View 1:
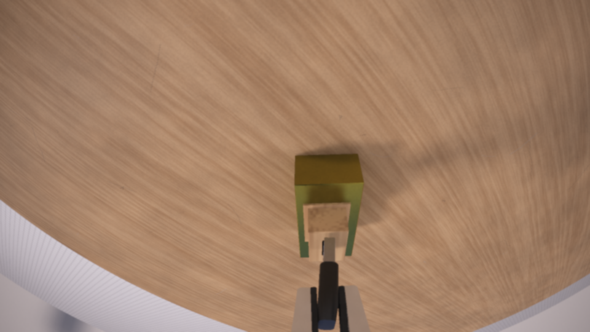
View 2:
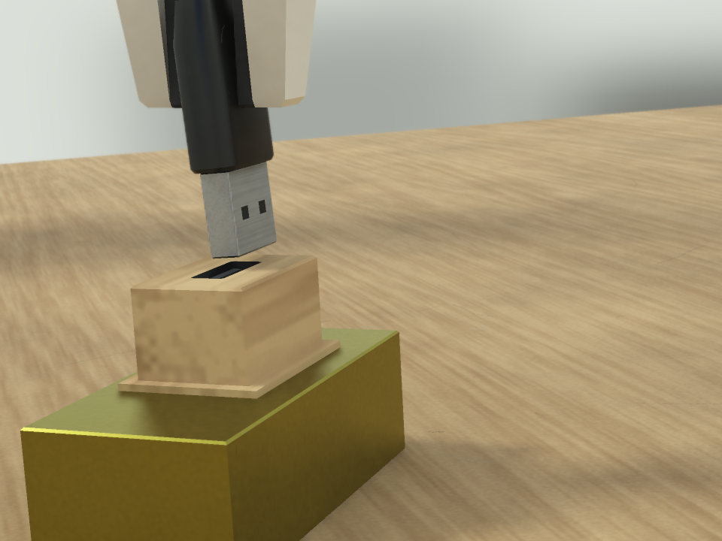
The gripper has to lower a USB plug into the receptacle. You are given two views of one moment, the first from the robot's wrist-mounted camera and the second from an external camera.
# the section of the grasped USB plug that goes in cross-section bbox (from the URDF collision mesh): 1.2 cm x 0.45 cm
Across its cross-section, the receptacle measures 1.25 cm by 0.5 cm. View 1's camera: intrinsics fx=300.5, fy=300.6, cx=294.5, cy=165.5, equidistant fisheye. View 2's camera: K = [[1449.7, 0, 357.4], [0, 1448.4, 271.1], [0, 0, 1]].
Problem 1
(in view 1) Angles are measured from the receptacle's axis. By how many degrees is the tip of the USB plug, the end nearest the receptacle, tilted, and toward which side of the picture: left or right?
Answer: 4.0° to the right

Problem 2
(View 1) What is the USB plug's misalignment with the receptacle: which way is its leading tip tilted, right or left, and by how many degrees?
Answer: Right, 4.0 degrees

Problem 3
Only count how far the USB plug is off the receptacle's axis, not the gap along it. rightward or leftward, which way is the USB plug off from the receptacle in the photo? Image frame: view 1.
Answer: rightward

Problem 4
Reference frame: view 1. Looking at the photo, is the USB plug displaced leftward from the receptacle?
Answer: No

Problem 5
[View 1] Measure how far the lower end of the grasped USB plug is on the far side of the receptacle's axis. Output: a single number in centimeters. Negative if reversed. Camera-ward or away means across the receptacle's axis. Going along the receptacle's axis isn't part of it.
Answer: -0.51

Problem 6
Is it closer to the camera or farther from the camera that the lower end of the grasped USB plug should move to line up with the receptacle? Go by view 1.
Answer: Farther
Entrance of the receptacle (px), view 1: [327, 248]
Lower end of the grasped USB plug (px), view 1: [329, 245]
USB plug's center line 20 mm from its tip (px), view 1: [328, 288]
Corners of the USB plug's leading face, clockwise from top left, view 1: [324, 237], [335, 237], [333, 252], [323, 252]
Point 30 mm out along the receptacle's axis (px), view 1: [330, 312]
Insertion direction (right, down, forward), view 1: [0.02, -0.67, 0.74]
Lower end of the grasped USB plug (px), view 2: [245, 250]
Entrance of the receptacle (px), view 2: [227, 269]
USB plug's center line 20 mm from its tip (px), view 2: [226, 109]
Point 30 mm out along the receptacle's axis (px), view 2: [211, 50]
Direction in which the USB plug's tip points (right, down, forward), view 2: [0.12, 0.98, 0.16]
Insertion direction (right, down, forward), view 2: [0.05, 0.98, 0.18]
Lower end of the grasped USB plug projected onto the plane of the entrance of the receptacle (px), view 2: [245, 262]
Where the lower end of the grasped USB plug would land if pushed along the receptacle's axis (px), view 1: [328, 241]

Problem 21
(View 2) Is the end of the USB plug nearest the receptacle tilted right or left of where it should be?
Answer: right

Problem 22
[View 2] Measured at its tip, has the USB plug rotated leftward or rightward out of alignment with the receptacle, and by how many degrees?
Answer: Rightward, 3.6°
